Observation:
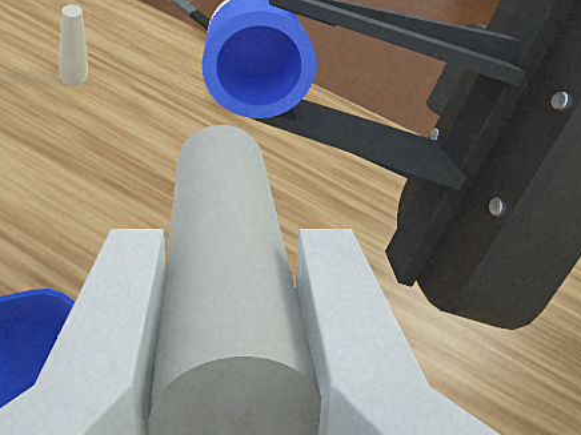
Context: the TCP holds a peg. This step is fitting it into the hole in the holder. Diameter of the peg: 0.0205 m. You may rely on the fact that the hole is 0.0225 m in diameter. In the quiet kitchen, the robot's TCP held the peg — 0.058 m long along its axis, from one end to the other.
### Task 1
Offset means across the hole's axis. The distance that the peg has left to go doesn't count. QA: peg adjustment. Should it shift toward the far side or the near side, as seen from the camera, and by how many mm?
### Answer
Near side, 18 mm

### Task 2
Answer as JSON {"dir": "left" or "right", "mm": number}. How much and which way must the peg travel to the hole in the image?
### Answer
{"dir": "right", "mm": 11}

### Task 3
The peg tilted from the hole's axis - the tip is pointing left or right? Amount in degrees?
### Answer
Left, 3°

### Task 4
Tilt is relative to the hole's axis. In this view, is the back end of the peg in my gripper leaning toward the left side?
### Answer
No

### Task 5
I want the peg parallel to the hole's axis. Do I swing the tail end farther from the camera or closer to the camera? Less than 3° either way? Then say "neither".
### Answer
neither
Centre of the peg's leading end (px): [220, 163]
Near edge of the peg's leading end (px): [217, 125]
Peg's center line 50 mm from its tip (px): [233, 361]
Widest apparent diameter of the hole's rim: 86 px
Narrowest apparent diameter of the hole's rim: 80 px
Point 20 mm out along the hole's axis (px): [264, 98]
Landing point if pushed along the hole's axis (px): [221, 131]
